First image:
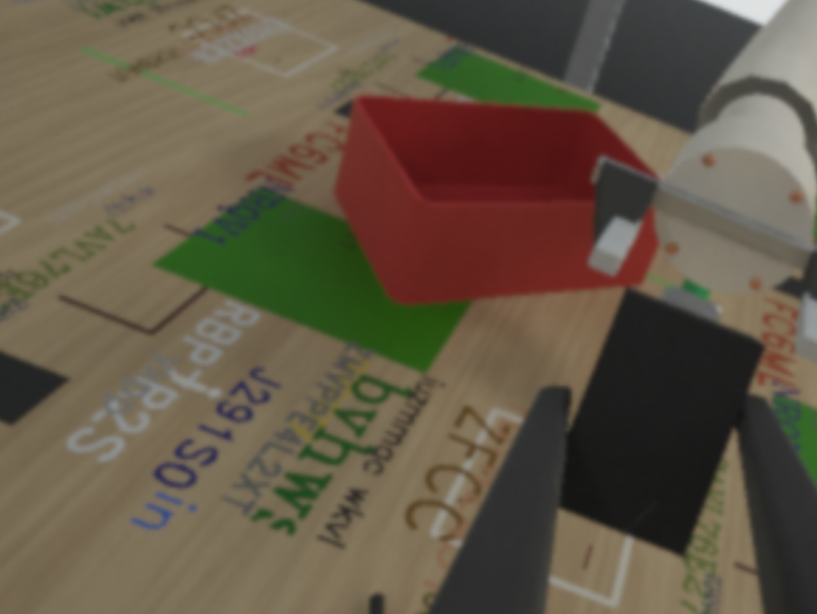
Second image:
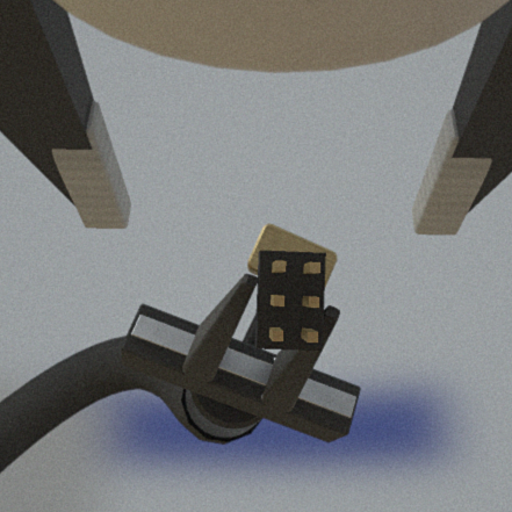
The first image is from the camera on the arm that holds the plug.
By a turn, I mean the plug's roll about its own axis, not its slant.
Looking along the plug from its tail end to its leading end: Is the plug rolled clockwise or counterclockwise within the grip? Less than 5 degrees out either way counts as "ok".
clockwise
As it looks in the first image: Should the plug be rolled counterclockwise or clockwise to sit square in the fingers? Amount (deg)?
19 degrees counterclockwise
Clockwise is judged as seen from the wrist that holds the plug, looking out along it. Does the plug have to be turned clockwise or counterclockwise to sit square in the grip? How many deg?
19 degrees counterclockwise
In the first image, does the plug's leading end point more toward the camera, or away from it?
away
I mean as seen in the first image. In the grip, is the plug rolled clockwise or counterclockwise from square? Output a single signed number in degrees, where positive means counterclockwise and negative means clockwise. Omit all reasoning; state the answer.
-19
